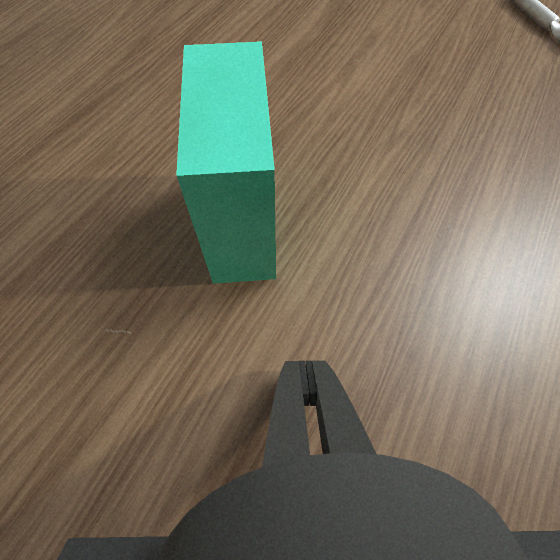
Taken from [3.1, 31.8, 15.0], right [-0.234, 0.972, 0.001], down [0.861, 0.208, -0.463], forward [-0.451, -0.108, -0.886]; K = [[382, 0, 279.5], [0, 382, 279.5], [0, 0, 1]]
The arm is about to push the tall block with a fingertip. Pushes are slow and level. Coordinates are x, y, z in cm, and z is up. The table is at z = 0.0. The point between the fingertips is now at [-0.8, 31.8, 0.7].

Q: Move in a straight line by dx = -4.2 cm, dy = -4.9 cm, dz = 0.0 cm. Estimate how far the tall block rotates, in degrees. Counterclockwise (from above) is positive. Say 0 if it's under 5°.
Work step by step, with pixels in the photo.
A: The push goes from [304, 366] to [215, 249].
In the photo, it goes mostly up.
The center of mass is at [235, 174]. Projected to the push's height, it's at [240, 214].
The push's line passes left of the center of mass.
Pushing up, left of the center of mass, turns it clockwise.
Answer: -15
